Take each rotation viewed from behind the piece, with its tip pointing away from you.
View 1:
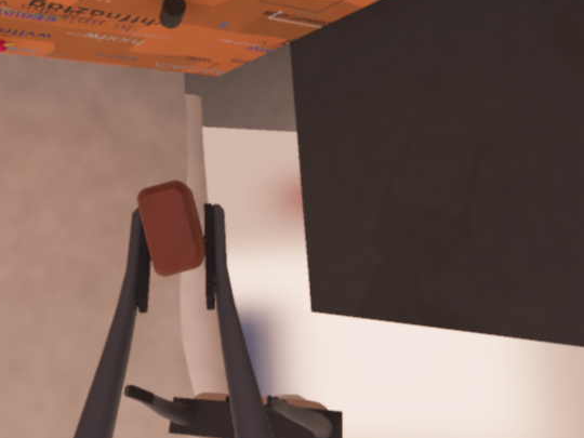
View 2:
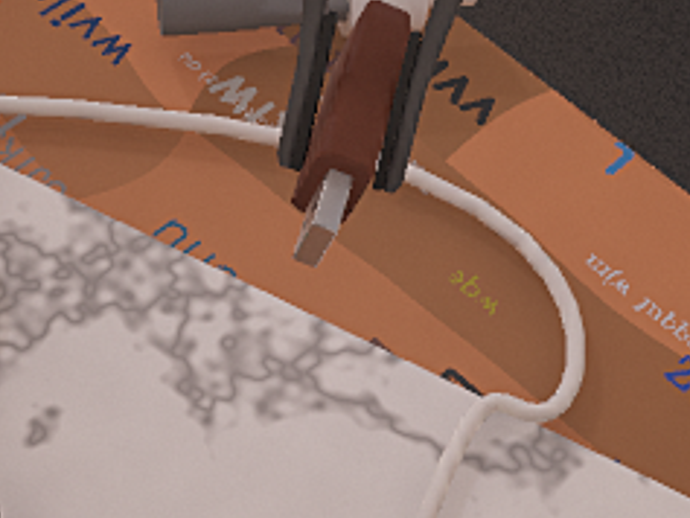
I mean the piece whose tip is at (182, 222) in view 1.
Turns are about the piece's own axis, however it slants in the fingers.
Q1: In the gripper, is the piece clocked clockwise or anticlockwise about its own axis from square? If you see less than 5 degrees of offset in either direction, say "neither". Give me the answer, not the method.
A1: anticlockwise
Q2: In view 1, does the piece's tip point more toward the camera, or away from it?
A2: away
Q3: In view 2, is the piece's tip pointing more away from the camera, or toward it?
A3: toward
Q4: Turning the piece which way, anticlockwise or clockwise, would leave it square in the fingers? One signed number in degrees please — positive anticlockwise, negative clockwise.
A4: -13
